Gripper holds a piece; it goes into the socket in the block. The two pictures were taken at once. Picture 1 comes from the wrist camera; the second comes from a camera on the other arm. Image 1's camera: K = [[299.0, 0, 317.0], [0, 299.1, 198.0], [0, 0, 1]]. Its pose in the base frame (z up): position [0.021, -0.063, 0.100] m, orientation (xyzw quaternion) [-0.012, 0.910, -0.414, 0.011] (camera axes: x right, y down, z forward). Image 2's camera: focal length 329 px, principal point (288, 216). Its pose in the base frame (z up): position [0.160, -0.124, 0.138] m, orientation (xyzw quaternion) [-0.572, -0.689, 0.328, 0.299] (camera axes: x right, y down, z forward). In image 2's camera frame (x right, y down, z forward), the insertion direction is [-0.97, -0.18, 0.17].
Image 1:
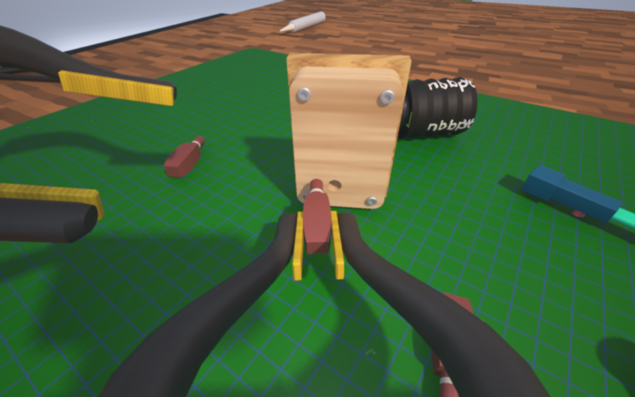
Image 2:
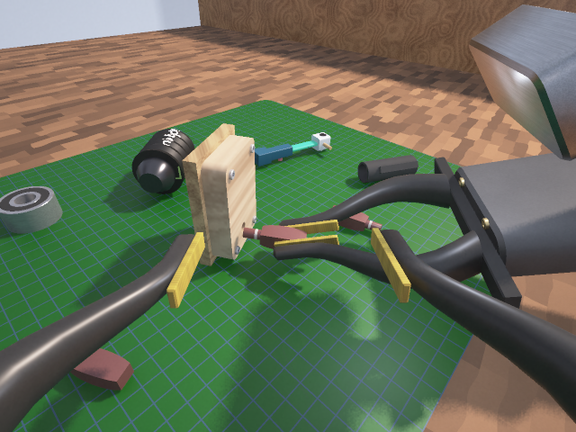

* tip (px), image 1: (316, 183)
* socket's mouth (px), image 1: (334, 185)
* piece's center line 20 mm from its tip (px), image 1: (317, 217)
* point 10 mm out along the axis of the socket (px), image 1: (333, 200)
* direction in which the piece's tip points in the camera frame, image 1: [-0.02, -0.70, 0.71]
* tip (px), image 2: (243, 232)
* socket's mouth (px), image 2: (243, 227)
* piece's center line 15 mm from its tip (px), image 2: (270, 236)
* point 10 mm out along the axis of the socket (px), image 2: (259, 230)
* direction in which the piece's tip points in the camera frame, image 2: [-0.99, -0.15, 0.03]
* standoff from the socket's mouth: 3.4 mm
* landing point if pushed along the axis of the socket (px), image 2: (238, 231)
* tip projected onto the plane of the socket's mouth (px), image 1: (317, 178)
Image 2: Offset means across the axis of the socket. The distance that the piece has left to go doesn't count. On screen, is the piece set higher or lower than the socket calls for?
lower
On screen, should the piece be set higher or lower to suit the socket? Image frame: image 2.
higher
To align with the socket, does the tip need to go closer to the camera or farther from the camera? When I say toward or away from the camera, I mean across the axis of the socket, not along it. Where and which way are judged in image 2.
farther
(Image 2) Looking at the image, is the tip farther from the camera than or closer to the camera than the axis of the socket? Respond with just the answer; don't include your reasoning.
closer
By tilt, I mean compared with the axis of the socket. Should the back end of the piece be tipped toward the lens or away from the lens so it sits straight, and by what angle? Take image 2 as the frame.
Toward the lens, 8°
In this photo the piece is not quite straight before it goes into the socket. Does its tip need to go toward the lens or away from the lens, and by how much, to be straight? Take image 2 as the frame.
Away from the lens, 8°
